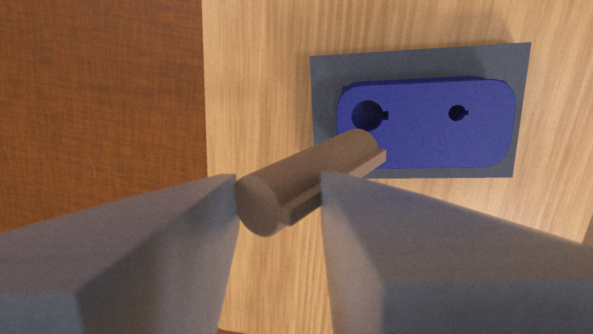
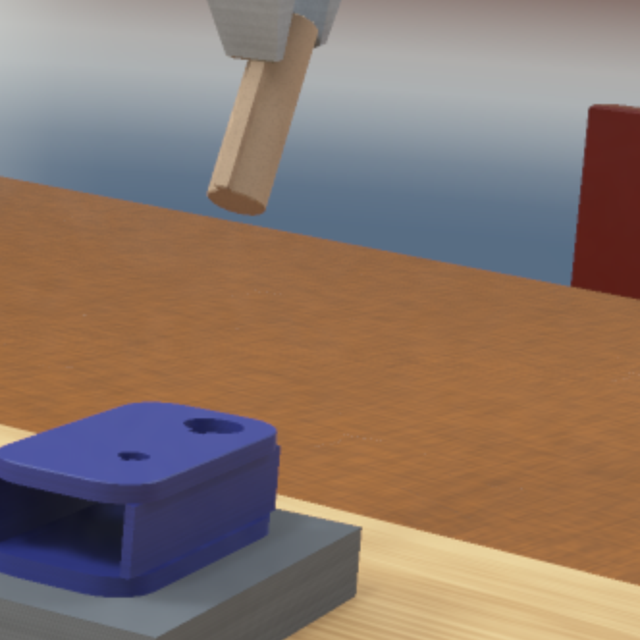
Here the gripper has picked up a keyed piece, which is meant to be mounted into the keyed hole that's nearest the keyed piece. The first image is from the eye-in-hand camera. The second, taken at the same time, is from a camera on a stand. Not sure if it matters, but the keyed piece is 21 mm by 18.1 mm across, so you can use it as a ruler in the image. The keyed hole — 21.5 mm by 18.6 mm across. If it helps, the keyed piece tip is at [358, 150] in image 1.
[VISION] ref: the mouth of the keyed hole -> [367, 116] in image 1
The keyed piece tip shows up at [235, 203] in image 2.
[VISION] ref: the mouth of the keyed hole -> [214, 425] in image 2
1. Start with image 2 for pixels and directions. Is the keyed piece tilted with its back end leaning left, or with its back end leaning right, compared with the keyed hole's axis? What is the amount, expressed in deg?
right, 11.4 degrees
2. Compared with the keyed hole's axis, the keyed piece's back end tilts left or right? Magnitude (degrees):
right, 11.4 degrees
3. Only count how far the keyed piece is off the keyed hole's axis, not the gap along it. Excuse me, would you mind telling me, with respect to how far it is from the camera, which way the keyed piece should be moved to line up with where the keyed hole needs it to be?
Nearer the camera
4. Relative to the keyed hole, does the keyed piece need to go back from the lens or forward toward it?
Forward toward the lens, 6.9 mm.
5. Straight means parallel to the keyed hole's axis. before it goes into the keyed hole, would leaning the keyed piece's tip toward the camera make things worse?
yes
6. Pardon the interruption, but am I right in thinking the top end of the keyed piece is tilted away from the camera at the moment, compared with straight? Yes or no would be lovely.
Yes
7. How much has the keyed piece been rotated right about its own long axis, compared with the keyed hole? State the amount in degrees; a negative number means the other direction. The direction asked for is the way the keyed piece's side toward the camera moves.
-2.2
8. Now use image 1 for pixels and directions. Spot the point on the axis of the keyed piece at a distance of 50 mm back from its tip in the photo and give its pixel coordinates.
[280, 193]
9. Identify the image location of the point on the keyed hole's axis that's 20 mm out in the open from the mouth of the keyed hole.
[369, 122]
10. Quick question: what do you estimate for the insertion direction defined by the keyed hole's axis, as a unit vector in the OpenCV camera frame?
[0.14, -0.31, 0.94]
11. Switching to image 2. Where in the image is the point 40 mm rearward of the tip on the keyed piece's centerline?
[271, 84]
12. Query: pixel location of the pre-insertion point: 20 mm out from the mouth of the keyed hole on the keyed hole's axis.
[219, 359]
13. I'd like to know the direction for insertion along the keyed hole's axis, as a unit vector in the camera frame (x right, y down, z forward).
[-0.08, 0.99, 0.11]
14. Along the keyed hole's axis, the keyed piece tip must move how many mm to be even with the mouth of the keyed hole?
66.2 mm
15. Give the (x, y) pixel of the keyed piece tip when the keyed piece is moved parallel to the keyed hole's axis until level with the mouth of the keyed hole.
[217, 420]
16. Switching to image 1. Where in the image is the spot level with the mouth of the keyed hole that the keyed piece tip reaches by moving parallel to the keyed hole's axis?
[355, 120]
